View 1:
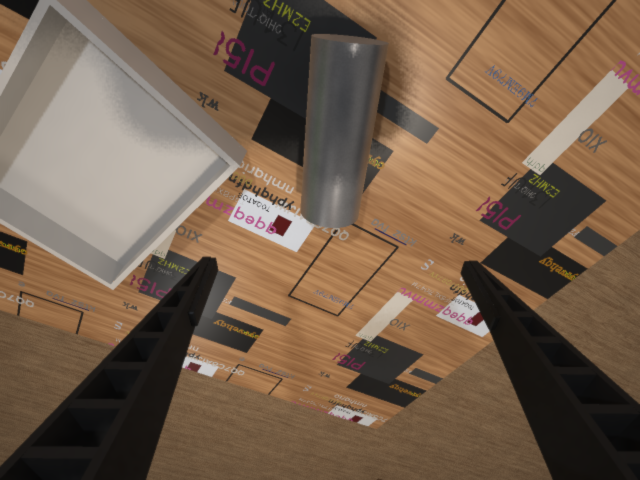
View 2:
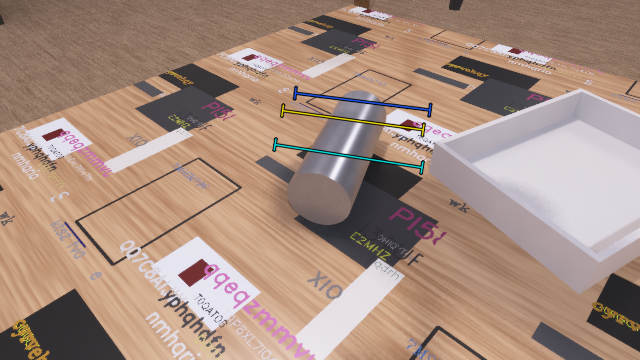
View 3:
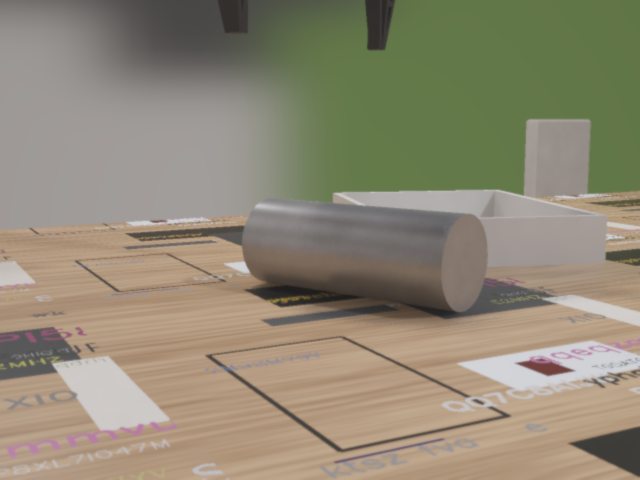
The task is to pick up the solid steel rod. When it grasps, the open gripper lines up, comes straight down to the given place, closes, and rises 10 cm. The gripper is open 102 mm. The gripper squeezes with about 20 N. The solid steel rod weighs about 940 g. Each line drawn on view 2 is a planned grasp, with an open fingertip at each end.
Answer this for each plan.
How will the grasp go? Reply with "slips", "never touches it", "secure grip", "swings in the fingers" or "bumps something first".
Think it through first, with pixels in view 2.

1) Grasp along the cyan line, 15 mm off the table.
Open fingertips: (275, 144) and (422, 167)
Way in: clear.
The fingers overlap it by 24 mm from their tips.
Width at the pads: 39 mm
Once gripped, the pads press on it head-on.
Weight: about 940 g
Center of mass: (342, 151), 3 mm horizontally from the middle of where it's gripped
The pads can hold that.
Answer: secure grip
